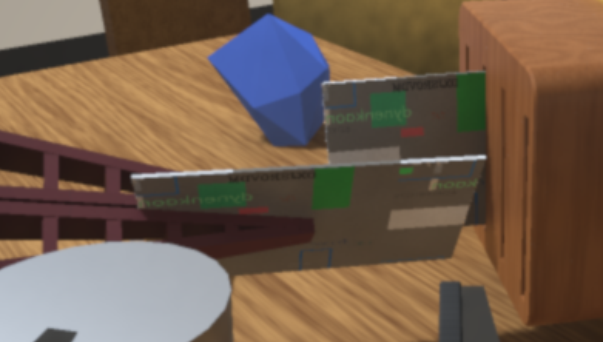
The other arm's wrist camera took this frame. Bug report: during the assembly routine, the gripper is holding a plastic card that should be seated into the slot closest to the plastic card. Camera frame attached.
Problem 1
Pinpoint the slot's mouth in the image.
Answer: (524, 212)
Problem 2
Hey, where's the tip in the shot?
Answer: (467, 211)
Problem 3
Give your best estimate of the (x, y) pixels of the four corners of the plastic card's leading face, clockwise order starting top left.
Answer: (484, 158), (485, 161), (452, 256), (451, 254)
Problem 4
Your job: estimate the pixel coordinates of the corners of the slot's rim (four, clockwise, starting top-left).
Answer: (524, 116), (527, 120), (523, 299), (521, 294)
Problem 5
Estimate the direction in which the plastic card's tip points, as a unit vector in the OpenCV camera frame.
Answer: [0.97, -0.08, 0.22]
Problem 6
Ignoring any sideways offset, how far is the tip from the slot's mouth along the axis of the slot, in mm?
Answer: 17.4 mm
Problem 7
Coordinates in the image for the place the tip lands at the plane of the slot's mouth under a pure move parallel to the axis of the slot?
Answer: (527, 205)
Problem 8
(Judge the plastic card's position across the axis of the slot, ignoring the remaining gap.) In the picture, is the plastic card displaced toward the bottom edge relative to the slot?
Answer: No
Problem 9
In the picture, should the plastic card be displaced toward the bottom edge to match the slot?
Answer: Yes
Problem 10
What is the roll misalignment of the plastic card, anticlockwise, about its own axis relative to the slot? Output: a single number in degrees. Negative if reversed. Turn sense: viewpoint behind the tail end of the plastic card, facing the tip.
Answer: -35.3
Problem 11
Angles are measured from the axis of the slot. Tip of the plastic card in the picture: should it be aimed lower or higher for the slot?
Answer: higher
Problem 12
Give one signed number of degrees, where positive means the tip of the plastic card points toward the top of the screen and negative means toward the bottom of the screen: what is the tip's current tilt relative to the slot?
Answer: -1.8
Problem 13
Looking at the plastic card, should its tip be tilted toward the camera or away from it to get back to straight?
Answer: toward
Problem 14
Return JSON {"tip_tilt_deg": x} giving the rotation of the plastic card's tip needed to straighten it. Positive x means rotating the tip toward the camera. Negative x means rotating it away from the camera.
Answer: {"tip_tilt_deg": 3.3}
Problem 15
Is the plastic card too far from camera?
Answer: No
